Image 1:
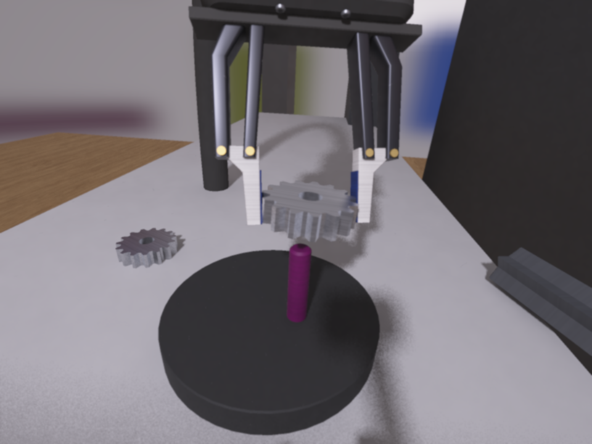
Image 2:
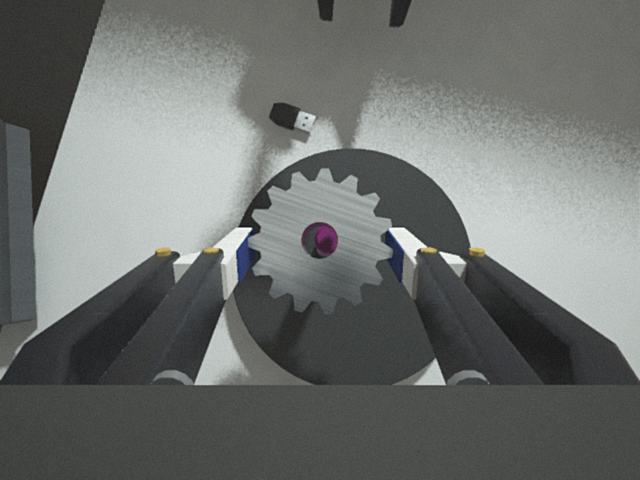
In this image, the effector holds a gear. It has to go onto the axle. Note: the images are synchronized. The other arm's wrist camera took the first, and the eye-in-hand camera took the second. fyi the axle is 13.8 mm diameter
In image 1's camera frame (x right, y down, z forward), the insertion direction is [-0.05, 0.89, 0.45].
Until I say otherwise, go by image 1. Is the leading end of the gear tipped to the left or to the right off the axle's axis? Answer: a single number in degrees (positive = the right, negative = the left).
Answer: -3
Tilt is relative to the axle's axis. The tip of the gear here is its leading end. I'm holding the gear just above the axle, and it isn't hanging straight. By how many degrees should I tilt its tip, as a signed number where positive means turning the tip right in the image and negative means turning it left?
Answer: 3°
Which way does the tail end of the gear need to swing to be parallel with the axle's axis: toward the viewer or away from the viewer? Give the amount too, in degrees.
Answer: 0°
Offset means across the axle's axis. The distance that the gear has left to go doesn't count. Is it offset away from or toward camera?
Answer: Away
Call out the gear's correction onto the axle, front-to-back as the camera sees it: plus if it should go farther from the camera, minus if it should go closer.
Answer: -3.9 mm
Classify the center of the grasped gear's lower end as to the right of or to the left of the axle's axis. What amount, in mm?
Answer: 3.0 mm right
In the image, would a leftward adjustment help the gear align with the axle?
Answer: Yes
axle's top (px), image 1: (300, 247)
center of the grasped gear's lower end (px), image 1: (307, 218)
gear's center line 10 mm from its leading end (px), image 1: (309, 203)
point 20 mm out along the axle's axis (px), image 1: (302, 218)
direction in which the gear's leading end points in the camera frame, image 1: [-0.10, 0.89, 0.44]
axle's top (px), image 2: (329, 238)
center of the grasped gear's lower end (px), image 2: (321, 243)
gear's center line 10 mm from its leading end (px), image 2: (320, 241)
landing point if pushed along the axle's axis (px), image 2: (321, 245)
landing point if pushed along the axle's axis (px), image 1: (305, 244)
